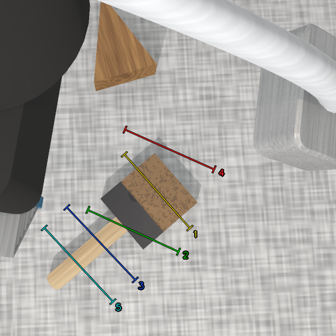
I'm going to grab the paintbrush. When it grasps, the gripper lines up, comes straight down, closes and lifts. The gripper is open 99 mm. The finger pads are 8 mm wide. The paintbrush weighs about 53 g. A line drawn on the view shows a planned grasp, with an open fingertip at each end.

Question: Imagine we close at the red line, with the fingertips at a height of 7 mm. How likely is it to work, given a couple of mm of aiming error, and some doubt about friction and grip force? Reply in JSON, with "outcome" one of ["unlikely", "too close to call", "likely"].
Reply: {"outcome": "unlikely"}
